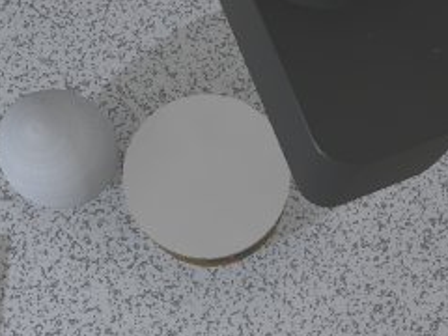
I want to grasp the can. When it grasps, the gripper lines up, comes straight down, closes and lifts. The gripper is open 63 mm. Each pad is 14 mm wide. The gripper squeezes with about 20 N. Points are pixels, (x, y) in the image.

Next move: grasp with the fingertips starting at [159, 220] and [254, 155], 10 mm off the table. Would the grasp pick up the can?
No.
